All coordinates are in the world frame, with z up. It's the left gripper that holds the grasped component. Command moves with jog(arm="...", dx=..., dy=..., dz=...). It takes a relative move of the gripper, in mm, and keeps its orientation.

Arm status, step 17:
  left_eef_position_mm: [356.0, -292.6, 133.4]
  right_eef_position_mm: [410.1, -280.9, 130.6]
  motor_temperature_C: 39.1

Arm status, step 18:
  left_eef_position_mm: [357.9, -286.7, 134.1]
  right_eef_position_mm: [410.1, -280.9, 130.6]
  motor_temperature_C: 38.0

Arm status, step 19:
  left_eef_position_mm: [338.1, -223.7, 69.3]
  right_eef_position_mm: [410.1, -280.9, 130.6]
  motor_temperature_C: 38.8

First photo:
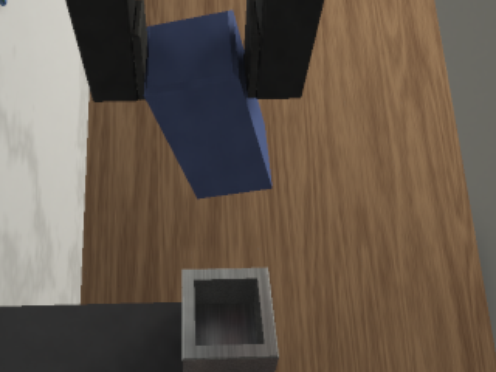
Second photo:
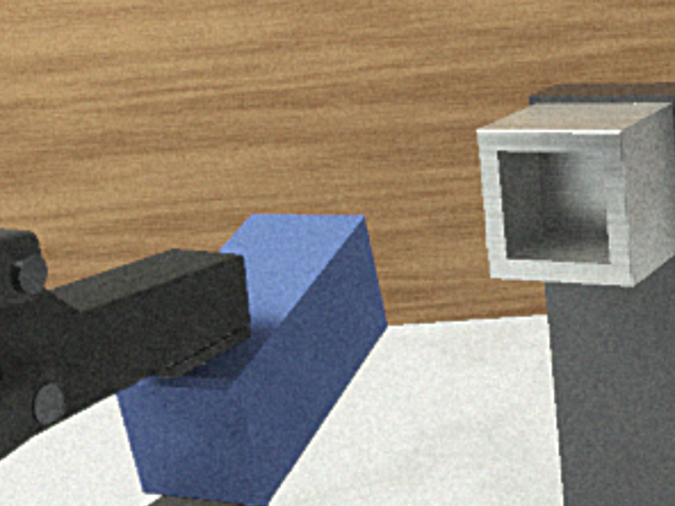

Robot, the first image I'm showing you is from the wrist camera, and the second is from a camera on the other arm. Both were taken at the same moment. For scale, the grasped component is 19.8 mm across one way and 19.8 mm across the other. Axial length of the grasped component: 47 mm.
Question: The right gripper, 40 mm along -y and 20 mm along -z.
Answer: jog(arm="right", dx=0.0, dy=-40.0, dz=-20.0)
